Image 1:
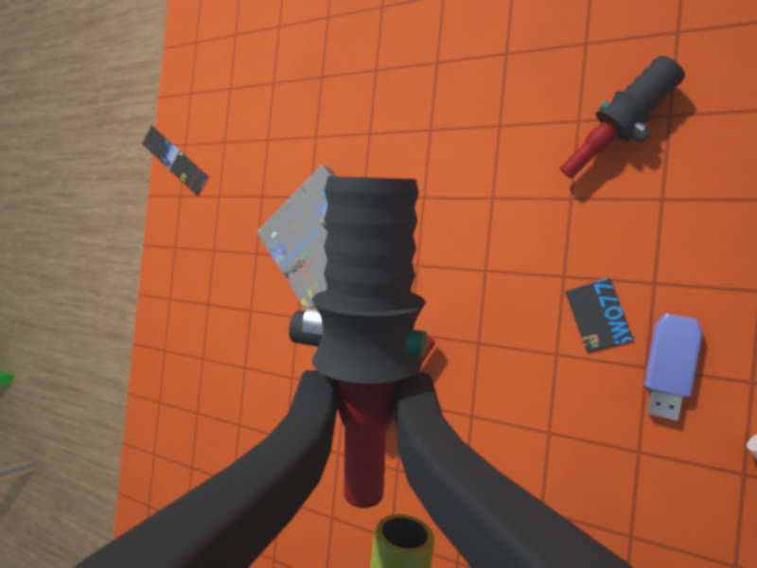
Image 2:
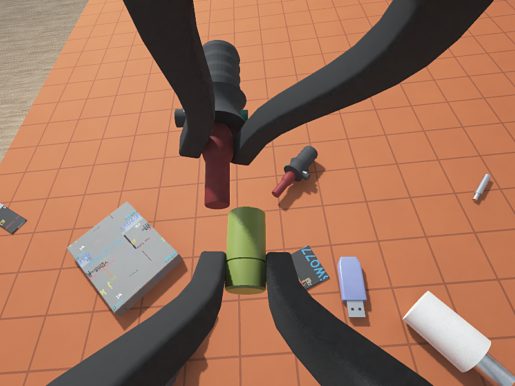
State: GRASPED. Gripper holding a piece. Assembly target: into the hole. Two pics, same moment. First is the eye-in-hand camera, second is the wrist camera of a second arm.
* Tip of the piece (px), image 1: (363, 494)
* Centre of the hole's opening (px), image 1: (404, 532)
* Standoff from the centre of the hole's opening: 3.7 mm
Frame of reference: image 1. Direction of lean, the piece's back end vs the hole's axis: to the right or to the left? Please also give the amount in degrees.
4° left
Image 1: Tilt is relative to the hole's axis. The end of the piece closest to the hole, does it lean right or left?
It leans right.
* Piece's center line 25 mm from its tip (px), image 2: (218, 139)
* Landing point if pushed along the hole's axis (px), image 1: (362, 511)
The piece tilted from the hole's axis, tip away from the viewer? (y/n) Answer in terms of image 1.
Yes
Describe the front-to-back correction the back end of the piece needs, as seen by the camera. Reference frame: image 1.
Leaning away from the camera
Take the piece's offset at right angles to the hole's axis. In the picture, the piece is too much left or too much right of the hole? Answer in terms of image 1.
Too much left
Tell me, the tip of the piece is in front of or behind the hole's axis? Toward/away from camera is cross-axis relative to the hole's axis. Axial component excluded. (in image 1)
Behind
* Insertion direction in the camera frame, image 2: [0.00, 0.89, -0.46]
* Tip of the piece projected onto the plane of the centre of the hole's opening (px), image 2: (216, 215)
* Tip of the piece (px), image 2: (217, 205)
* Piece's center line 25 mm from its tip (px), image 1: (366, 382)
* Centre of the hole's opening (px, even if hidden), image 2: (246, 213)
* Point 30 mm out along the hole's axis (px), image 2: (248, 137)
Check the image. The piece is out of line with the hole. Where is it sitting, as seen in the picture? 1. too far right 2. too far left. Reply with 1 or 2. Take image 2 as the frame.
2
